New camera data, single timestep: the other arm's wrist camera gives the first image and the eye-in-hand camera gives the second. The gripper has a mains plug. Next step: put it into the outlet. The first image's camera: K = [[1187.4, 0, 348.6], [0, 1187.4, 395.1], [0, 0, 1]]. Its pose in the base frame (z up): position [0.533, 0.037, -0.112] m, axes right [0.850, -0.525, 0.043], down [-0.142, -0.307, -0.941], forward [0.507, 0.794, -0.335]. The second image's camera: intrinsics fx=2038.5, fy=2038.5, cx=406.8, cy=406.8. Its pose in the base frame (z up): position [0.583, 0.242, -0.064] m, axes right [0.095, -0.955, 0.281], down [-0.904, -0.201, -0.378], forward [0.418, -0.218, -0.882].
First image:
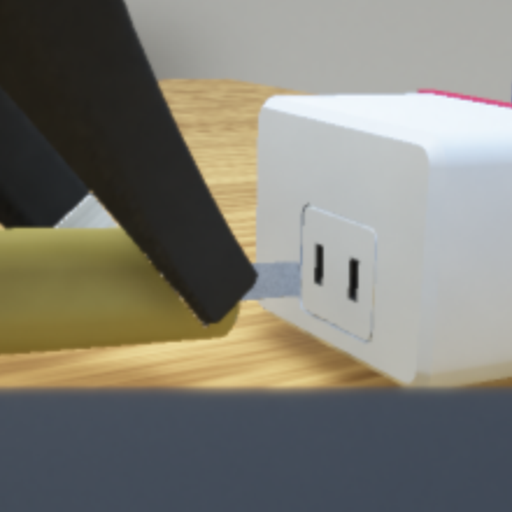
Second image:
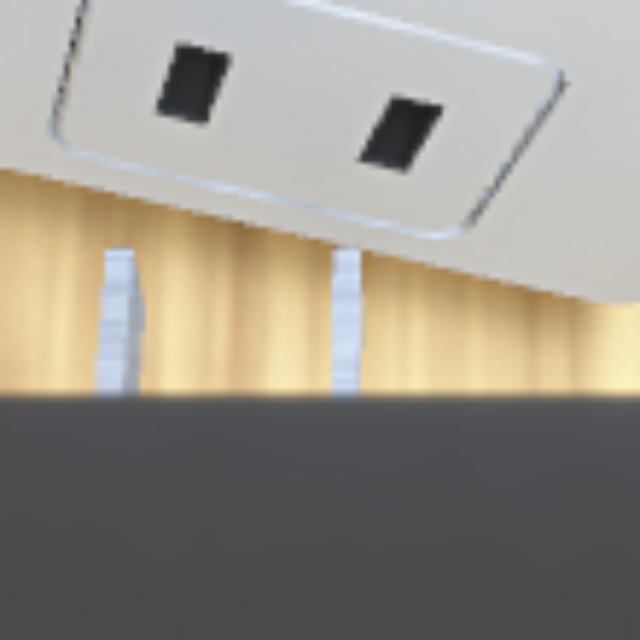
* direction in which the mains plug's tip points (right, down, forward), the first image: [0.80, -0.09, 0.59]
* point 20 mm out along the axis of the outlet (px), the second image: (254, 416)
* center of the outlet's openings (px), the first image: (335, 272)
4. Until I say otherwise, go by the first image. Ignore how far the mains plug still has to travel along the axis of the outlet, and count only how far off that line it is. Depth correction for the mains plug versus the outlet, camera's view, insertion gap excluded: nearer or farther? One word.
nearer
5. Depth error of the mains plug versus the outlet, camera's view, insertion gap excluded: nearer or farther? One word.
farther
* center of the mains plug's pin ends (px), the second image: (237, 273)
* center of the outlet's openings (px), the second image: (297, 110)
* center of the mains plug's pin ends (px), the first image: (280, 281)
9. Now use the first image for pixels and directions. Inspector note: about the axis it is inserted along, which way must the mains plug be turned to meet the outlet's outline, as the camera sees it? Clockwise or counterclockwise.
clockwise
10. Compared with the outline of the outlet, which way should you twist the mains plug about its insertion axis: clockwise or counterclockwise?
Twist it clockwise.
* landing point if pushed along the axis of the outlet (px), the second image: (261, 113)
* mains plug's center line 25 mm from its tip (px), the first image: (161, 286)
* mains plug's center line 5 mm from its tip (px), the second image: (234, 349)
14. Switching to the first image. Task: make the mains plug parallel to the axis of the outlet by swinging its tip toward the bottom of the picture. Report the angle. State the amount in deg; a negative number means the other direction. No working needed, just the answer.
-3
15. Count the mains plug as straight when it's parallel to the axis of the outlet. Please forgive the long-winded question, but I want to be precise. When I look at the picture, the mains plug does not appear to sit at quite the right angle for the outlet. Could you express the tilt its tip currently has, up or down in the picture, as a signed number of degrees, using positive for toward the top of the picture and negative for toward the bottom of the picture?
-3°
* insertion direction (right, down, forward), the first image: [0.85, -0.14, 0.51]
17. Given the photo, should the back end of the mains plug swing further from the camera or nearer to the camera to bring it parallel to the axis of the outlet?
further
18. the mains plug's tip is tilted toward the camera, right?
no
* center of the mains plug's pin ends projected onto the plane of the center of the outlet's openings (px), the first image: (330, 275)
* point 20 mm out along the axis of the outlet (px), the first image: (241, 281)
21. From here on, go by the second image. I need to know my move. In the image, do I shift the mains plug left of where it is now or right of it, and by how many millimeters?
Right of it, 2.1 mm
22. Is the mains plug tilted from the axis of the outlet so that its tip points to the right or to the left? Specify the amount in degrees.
left, 5°
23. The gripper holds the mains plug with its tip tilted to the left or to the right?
The tip is tilted to the left.
